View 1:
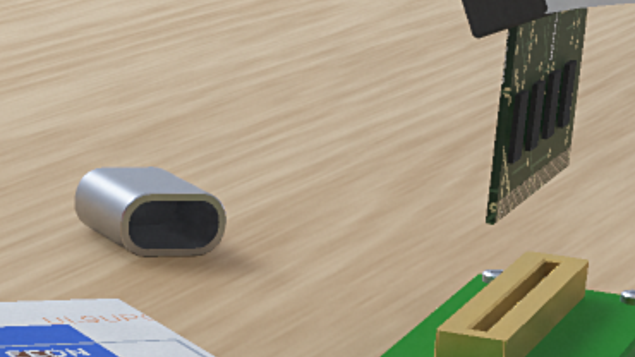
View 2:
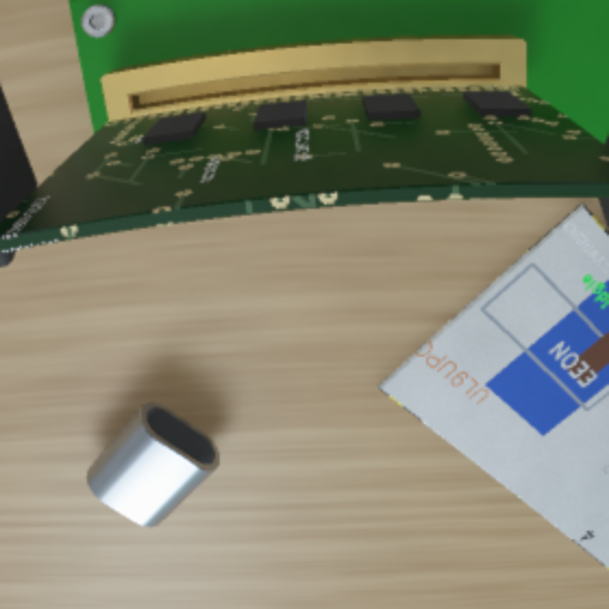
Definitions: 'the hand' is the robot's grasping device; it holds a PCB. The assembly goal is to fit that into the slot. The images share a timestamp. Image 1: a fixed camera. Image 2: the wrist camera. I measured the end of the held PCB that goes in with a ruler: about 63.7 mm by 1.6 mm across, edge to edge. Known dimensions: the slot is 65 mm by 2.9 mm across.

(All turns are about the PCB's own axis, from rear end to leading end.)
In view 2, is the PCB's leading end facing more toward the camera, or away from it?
Away

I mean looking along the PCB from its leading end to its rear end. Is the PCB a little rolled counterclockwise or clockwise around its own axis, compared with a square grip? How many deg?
5 deg clockwise

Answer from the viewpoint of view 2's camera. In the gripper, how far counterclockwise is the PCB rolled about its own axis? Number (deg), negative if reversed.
+5

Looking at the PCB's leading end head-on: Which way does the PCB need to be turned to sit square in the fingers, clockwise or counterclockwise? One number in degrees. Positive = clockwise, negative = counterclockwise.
-5
